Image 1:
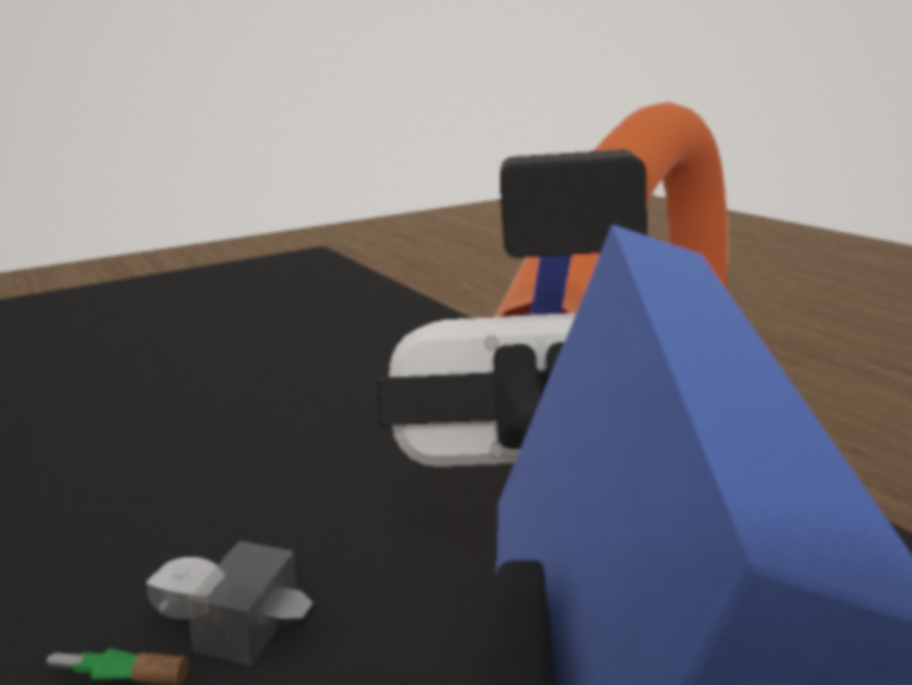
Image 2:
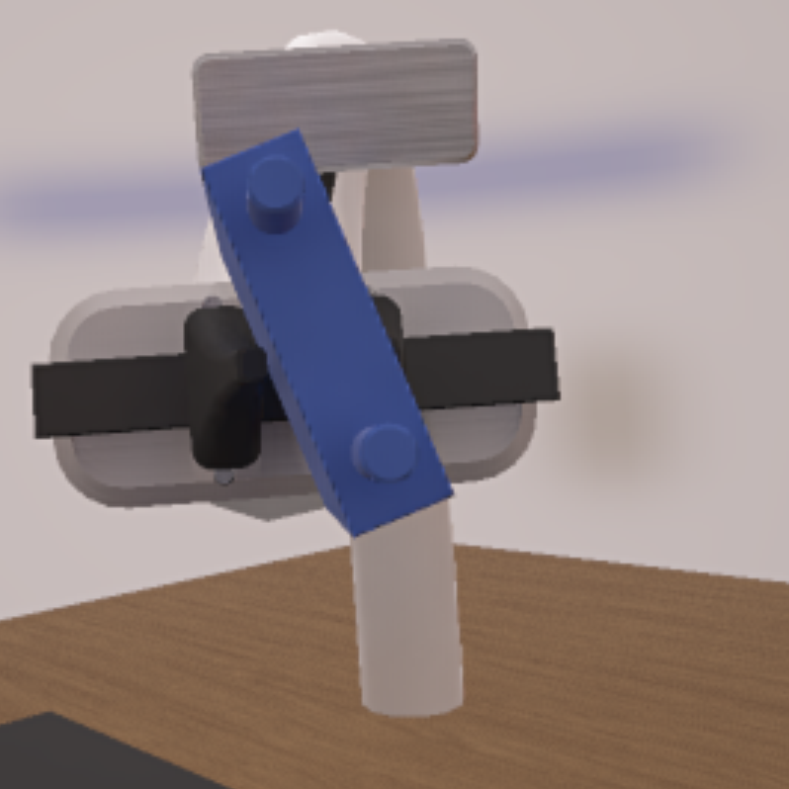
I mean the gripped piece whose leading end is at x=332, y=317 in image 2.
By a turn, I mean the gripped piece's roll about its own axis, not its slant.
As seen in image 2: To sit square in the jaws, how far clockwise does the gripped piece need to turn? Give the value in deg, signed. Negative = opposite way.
18

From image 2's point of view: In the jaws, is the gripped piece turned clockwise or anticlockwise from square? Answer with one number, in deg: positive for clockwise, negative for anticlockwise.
-18
